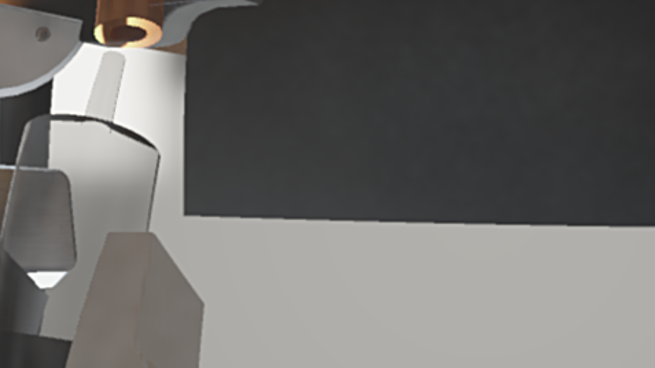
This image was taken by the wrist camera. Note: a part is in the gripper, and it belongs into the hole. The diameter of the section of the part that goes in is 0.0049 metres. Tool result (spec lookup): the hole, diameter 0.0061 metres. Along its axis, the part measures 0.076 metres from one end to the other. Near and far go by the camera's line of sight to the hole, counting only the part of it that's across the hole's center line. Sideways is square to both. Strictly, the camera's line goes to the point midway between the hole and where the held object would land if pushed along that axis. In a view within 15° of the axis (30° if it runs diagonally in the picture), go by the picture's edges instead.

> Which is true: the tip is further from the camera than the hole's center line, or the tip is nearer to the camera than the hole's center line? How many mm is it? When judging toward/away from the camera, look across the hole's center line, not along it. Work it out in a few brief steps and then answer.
Tip at [114, 56], hole at [128, 33]
Gap along the axis ≈ 1.1 mm
Pushed straight in, it lands at [114, 50]
Its miss has a component of 17.0 px further from the camera
Scale that way ≈ 2.78 px/mm
Offset = 17.0 / 2.78 = 6.1 mm
Answer: 6.1 mm further
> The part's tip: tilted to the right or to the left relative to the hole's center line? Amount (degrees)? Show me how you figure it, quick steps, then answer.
Tip at [114, 56]
30 mm back along its center line: [74, 240]
If it were straight, that would be at [114, 246]
The difference has a component of 39.3 px to the left
At about 6.53 px/mm, that's 39.3 / 6.53 = 6.0 mm
Its back end leans asin(6.0 / 30) = 12° that way, so its tip points to the right
Answer: 12° right
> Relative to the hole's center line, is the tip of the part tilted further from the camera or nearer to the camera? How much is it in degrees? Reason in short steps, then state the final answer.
If it were straight, the part would be seen about 66° from end-on
It's seen about 61° from end-on
Its back end leans 66 - 61 = 5° nearer to the camera, so its tip points further from the camera
Answer: 5° further
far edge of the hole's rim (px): [127, 42]
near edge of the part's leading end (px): [114, 50]
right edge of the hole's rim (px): [147, 34]
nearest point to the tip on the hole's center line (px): [128, 40]
